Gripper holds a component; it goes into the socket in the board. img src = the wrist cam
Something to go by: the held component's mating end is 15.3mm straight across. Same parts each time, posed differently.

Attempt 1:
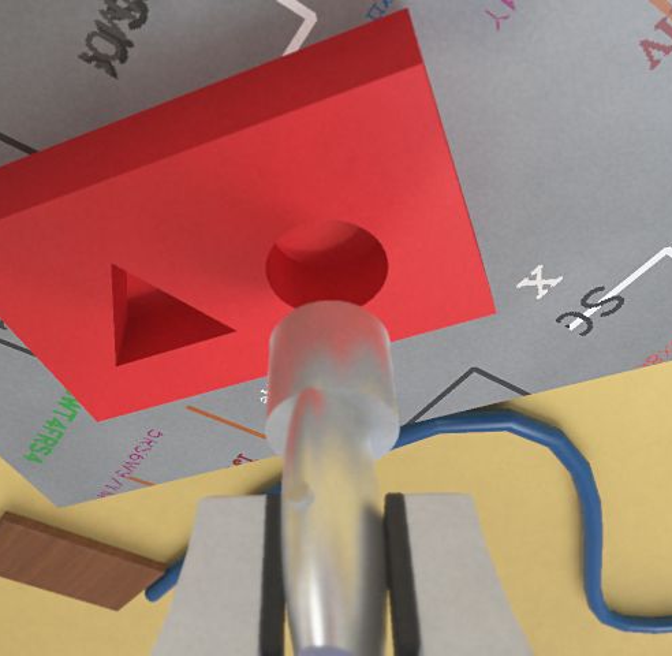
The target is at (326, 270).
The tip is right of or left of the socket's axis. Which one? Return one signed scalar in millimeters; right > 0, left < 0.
0.0
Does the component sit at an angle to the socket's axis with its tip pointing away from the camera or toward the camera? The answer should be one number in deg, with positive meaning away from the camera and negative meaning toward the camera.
0

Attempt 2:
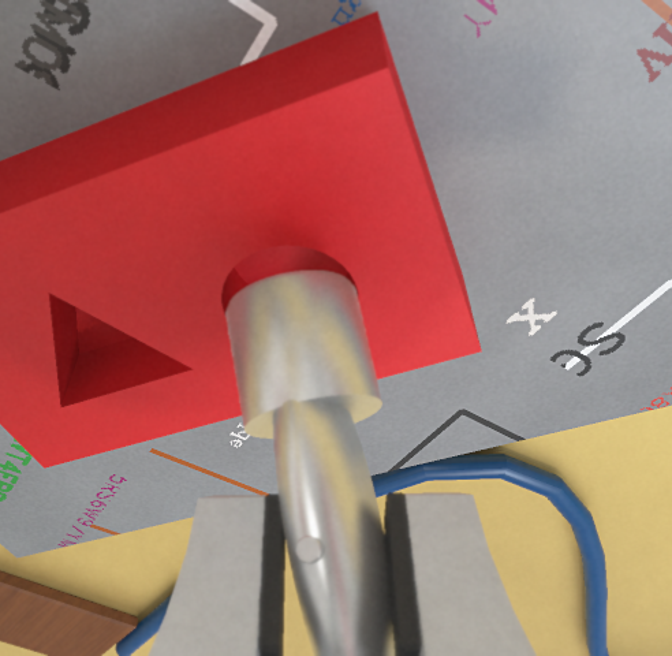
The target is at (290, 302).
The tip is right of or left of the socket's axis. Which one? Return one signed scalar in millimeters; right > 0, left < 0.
0.0
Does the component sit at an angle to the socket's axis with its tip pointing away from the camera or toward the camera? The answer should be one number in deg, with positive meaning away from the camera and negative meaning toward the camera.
-27

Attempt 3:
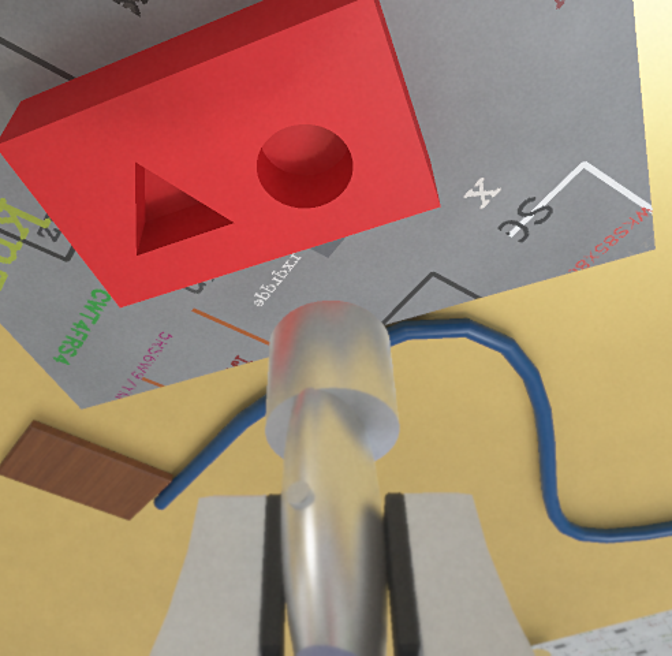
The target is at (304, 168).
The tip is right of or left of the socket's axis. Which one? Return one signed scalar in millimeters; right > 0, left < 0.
3.3
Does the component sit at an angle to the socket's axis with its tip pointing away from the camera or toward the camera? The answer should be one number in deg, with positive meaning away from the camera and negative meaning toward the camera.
0

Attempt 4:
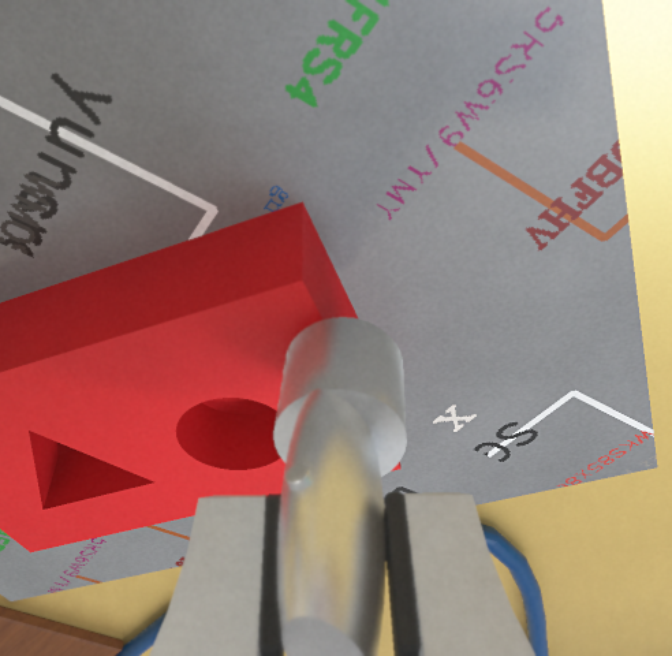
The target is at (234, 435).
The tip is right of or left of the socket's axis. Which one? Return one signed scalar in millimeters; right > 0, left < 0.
15.0
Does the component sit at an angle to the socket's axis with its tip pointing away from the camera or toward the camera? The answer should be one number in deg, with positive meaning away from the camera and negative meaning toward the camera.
8

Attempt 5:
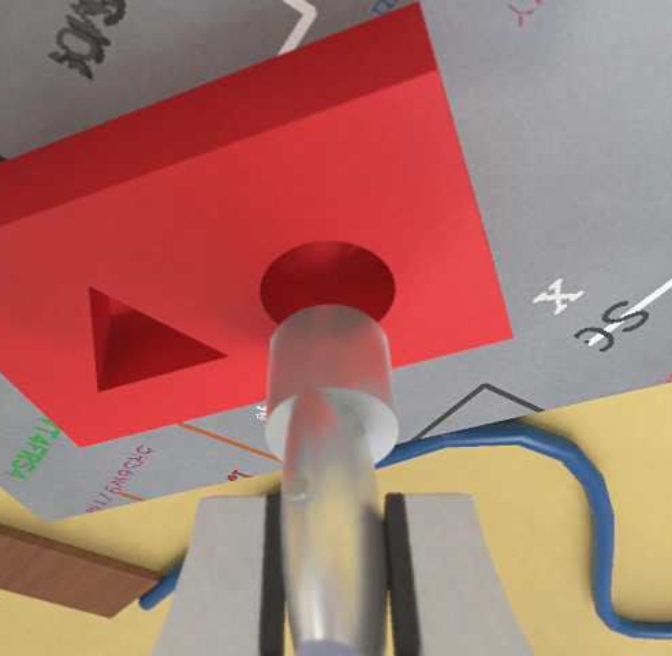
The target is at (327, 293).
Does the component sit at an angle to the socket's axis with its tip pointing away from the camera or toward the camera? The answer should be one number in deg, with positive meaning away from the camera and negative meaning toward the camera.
4

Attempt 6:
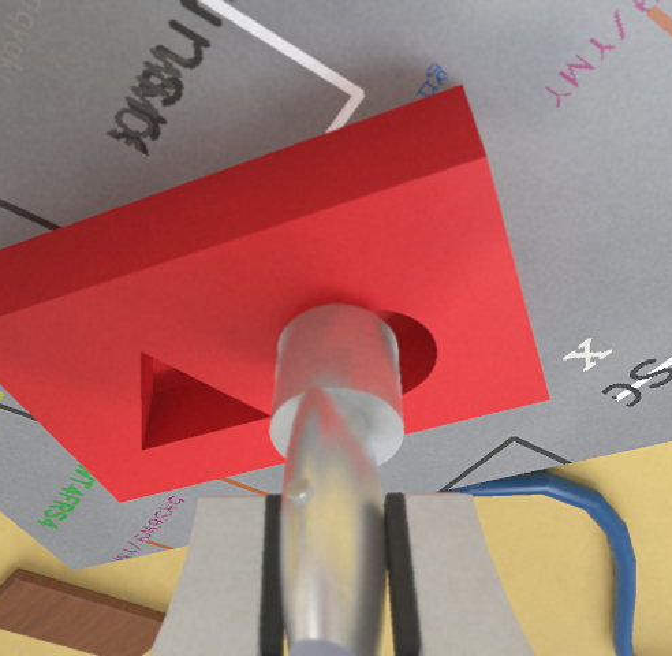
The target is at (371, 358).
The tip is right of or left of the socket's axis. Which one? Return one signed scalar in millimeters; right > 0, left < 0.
-4.3
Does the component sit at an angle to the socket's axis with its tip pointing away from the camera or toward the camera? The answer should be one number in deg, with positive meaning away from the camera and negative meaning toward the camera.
2

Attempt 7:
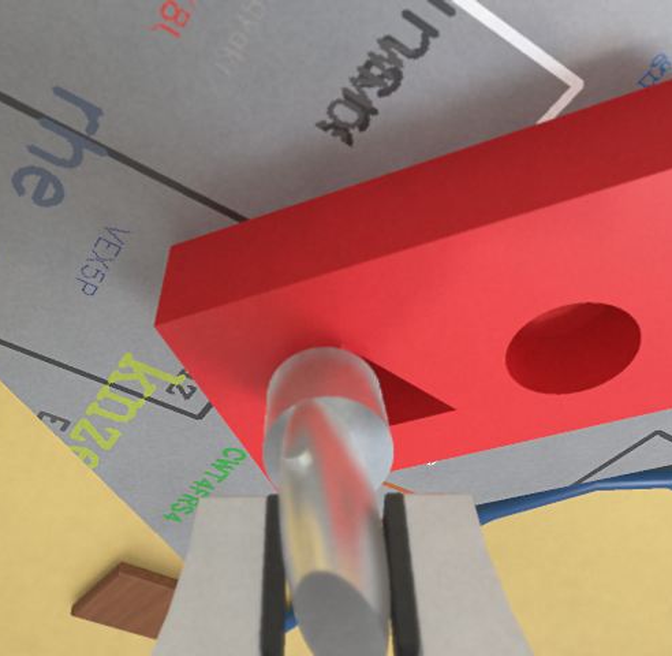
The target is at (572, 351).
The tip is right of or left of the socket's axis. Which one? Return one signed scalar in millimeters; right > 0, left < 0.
-33.1
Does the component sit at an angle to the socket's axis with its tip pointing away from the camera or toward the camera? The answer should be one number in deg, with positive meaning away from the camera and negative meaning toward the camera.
20

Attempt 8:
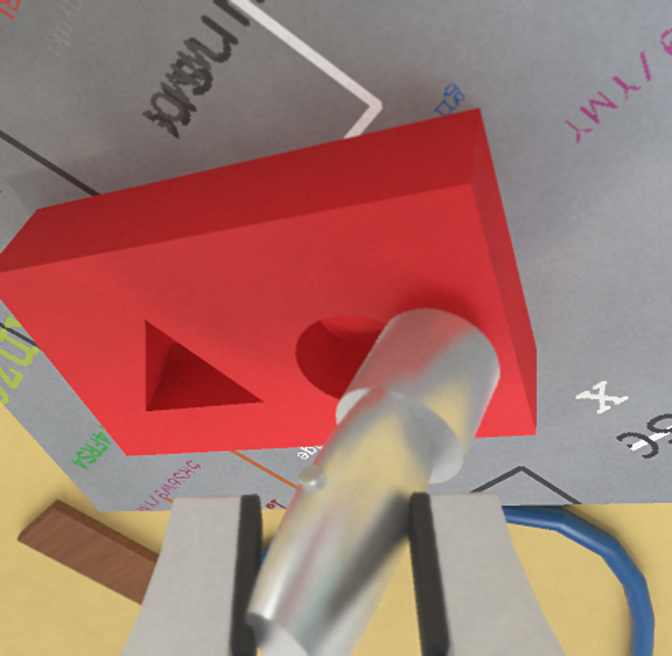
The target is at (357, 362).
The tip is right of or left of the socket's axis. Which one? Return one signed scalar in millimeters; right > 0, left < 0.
10.3
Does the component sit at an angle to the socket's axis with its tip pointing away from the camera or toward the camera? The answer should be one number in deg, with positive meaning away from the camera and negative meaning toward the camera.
-1
